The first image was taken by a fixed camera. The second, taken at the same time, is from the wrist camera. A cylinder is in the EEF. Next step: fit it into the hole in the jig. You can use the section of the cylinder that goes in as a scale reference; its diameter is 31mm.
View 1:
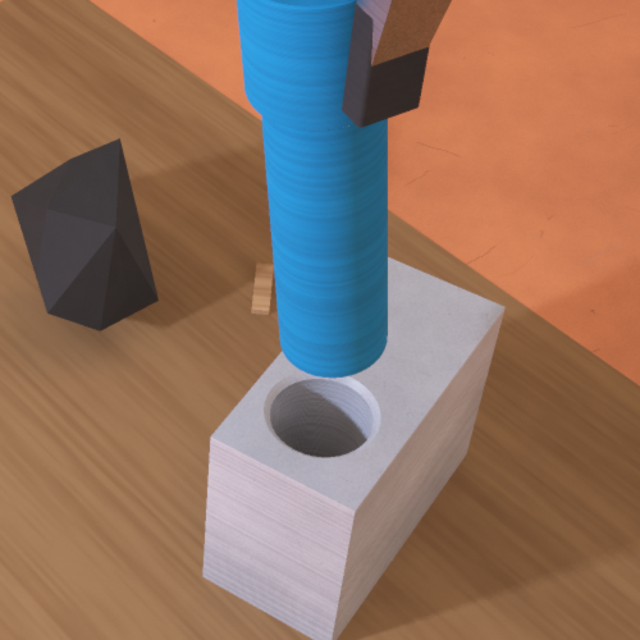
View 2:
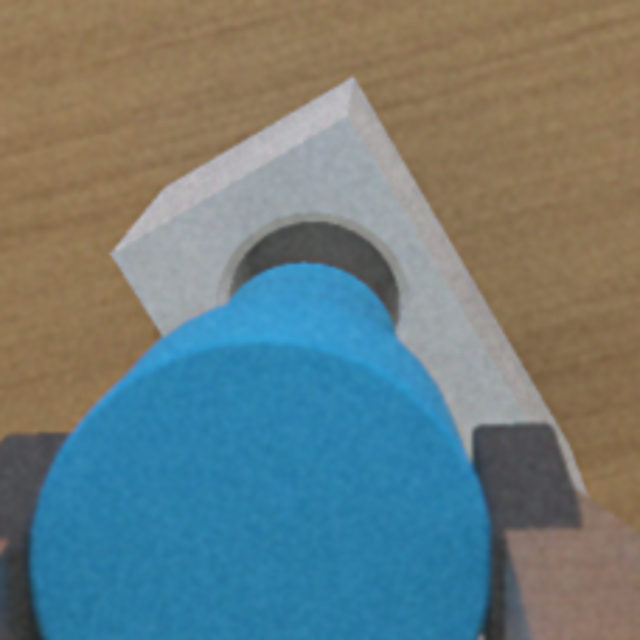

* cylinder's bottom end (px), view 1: (333, 336)
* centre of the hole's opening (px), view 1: (321, 413)
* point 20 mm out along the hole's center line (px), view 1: (327, 371)
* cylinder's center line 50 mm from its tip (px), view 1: (328, 218)
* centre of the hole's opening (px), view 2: (313, 308)
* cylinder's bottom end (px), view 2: (304, 357)
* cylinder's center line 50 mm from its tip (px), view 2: (295, 405)
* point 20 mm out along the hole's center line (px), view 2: (309, 334)
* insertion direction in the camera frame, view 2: [-0.01, -0.22, 0.98]
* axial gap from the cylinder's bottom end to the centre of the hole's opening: 35.4 mm
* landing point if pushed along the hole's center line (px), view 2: (313, 309)
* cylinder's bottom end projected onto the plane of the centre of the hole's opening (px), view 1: (322, 413)
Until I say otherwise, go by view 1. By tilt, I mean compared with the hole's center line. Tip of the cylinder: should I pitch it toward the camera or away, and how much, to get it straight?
Toward, 4°
